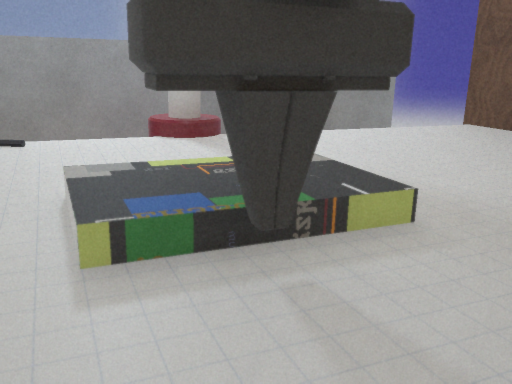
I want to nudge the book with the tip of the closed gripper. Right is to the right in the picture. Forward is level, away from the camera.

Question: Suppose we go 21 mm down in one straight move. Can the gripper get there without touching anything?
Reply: No.
